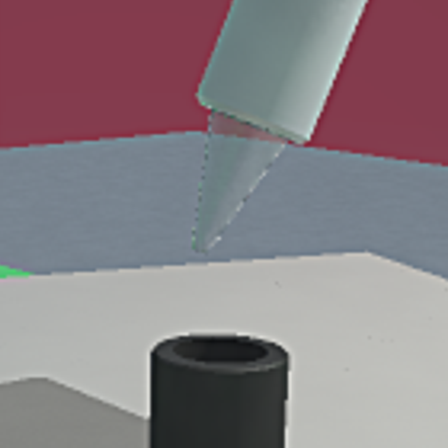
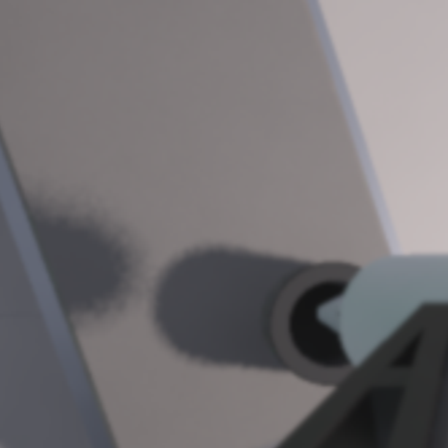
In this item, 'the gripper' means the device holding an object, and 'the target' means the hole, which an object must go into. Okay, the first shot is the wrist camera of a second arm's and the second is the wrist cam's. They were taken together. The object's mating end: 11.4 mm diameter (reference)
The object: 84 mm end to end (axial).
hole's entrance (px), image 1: (220, 350)
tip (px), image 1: (199, 250)
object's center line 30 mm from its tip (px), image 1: (282, 43)
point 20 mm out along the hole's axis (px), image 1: (226, 209)
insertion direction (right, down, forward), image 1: [-0.02, 0.95, 0.33]
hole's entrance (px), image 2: (334, 323)
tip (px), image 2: (325, 313)
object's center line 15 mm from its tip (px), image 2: (380, 317)
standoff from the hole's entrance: 14.0 mm
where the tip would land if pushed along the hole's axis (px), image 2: (315, 310)
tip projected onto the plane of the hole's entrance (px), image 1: (195, 348)
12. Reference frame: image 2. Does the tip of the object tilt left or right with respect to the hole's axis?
left
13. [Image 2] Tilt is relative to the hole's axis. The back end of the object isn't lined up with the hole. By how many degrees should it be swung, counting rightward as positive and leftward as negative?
-21.2°
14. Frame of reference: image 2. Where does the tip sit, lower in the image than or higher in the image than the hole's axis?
higher
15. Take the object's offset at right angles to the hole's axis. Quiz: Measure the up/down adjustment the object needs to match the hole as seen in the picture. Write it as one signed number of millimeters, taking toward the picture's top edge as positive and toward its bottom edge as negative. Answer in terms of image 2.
-2.1 mm
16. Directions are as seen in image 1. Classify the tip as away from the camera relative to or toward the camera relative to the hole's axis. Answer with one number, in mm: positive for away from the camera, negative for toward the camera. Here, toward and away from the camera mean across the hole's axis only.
0.8
